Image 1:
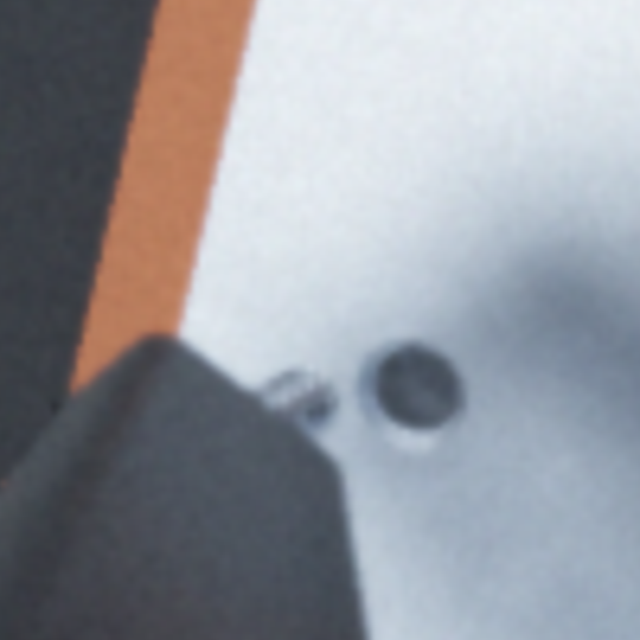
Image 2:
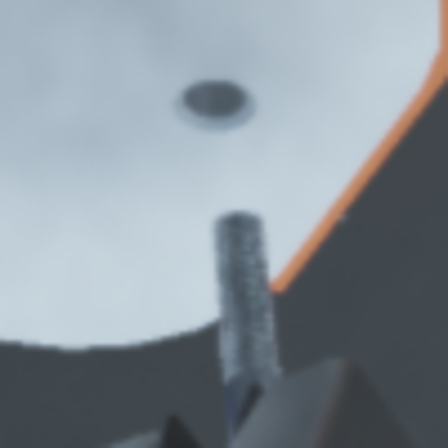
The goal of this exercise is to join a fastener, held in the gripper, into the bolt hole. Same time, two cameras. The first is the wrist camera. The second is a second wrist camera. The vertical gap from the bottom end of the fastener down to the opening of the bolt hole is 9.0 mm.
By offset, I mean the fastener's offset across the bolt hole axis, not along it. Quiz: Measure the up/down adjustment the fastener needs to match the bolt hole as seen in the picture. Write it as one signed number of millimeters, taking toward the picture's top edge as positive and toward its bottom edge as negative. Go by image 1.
-2.6 mm

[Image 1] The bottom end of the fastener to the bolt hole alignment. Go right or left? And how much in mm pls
2.2 mm right

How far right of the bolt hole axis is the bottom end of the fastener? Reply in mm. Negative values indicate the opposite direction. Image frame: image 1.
-2.2
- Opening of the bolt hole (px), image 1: (411, 394)
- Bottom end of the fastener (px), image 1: (306, 402)
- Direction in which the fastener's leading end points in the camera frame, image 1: [0.34, -0.11, 0.93]
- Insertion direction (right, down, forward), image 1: [0.24, -0.18, 0.95]
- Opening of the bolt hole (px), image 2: (215, 106)
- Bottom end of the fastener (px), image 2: (237, 222)
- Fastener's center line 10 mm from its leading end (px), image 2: (248, 338)
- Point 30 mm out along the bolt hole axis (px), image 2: (204, 445)
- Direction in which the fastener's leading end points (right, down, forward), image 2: [-0.20, -0.79, 0.58]
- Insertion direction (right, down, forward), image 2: [-0.12, -0.74, 0.66]
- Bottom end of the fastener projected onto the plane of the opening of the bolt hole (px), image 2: (239, 129)
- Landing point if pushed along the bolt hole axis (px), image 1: (371, 345)

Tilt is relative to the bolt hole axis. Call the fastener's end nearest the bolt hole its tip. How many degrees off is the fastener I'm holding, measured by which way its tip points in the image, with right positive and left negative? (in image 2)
-5°

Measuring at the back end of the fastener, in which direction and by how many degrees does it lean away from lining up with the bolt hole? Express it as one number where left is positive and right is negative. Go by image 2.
-5°
